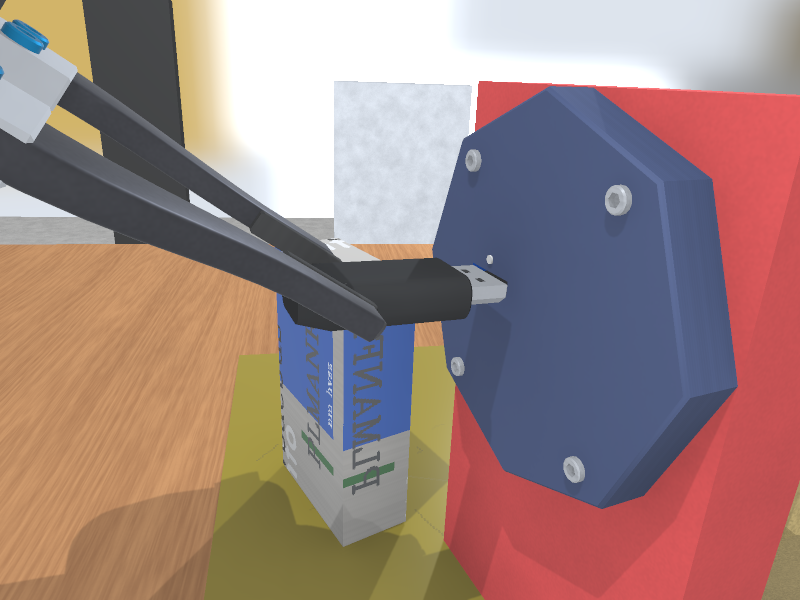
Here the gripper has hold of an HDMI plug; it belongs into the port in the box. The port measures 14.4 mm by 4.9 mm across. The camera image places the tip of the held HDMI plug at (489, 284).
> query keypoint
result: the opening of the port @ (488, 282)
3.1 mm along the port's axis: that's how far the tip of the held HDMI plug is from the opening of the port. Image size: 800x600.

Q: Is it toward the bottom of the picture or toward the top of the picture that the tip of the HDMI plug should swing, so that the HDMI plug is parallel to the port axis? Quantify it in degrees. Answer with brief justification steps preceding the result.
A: Tip at (489, 284)
20 mm back along its center line: (402, 290)
If it were straight, that would be at (403, 294)
The difference has a component of 4.4 px toward the top of the picture
At about 5.01 px/mm, that's 4.4 / 5.01 = 0.9 mm
Its tail end leans asin(0.9 / 20) = 3° that way, so its tip points toward the bottom of the picture
Answer: up, 3 degrees
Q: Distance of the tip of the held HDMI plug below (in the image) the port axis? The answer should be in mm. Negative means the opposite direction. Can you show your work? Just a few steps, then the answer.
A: Tip at (489, 284), port at (488, 282)
Gap along the axis ≈ 3.1 mm
Pushed straight in, it lands at (501, 283)
Its miss has a component of 2.4 px toward the bottom of the picture
Scale that way ≈ 4.58 px/mm
Offset = 2.4 / 4.58 = 0.5 mm
Answer: +0.5
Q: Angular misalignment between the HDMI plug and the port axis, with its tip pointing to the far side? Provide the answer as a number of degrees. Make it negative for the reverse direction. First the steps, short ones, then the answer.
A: If it were straight, the HDMI plug would be seen about 59° from end-on
It's seen about 59° from end-on
Its tail end leans 59 - 59 = 0°
Answer: 0
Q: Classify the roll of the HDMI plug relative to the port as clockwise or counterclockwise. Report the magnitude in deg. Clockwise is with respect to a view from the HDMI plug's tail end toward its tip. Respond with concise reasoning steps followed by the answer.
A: Across its tip, its midline runs from (488, 294) to (490, 274)
Matched to the port, that would run from (488, 294) to (490, 274)
So it's rolled about 0°
Answer: 0 degrees
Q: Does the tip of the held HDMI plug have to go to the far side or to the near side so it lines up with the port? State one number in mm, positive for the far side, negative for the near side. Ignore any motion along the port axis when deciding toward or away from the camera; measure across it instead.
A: +5.2
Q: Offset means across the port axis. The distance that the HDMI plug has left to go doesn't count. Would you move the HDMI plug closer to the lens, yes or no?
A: No
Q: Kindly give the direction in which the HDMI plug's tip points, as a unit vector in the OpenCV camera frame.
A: [0.92, -0.07, 0.38]
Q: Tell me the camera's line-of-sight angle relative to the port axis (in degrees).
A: 59 degrees
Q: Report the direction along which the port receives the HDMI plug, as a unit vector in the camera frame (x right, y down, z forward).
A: [0.91, -0.11, 0.39]
